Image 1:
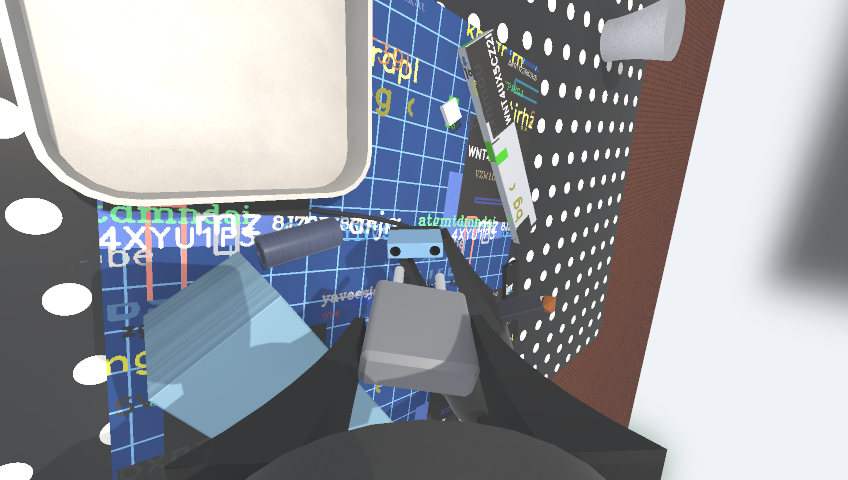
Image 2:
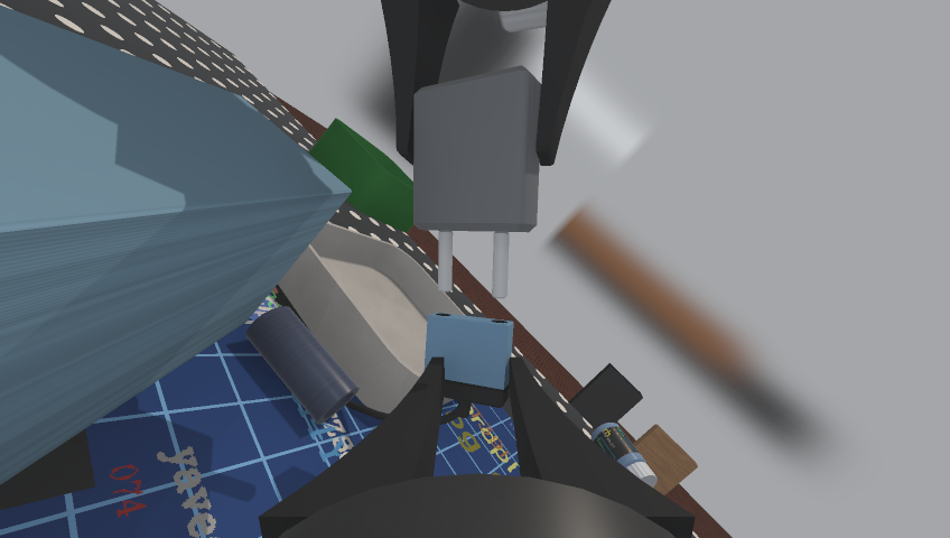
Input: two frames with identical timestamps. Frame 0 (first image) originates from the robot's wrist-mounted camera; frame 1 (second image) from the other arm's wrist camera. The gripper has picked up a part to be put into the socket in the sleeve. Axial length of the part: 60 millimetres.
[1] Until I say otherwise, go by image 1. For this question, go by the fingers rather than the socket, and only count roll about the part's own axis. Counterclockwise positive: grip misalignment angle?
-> -12°
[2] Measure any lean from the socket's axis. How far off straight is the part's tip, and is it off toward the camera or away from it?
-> 4°, toward the camera
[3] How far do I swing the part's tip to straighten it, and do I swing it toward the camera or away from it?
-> 4°, away from the camera
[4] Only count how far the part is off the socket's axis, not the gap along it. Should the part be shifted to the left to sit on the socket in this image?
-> Yes
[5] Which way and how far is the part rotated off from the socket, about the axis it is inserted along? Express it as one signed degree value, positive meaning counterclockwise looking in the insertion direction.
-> -12°
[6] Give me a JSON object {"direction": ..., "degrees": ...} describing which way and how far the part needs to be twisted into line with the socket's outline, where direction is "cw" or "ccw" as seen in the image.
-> {"direction": "ccw", "degrees": 12}
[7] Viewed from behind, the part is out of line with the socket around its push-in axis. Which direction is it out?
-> Clockwise
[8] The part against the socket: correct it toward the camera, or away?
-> toward the camera
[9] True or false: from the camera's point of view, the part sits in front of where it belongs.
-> False
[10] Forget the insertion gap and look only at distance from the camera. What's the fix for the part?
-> Move it toward the camera.
